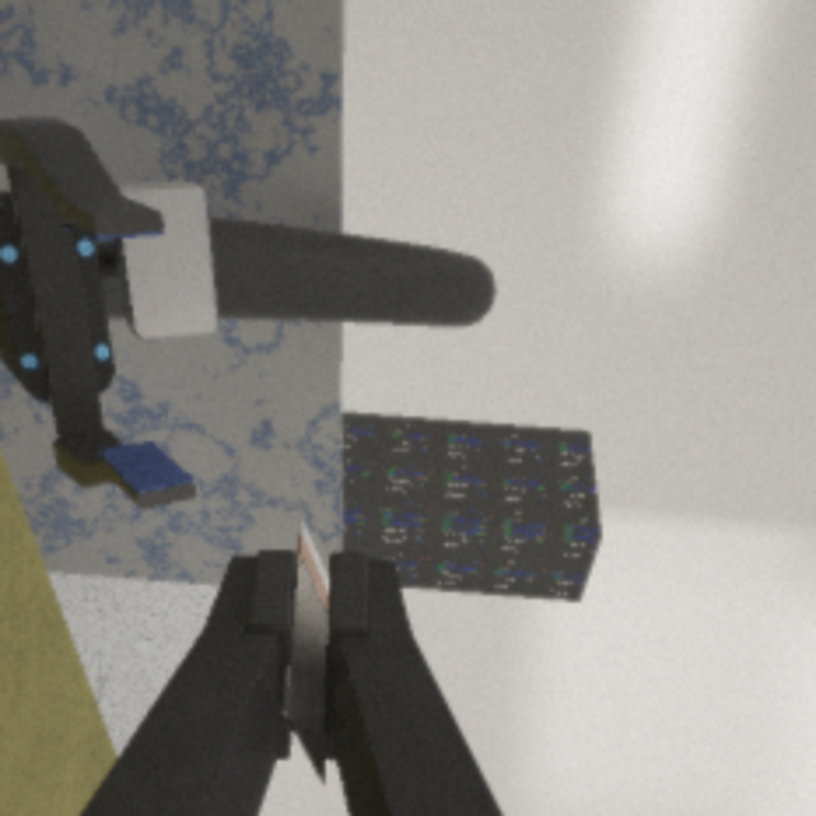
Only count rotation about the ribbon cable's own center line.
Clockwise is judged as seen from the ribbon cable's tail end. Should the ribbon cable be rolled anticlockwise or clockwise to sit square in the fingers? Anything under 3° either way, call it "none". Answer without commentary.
Clockwise
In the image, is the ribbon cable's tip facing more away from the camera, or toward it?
Away
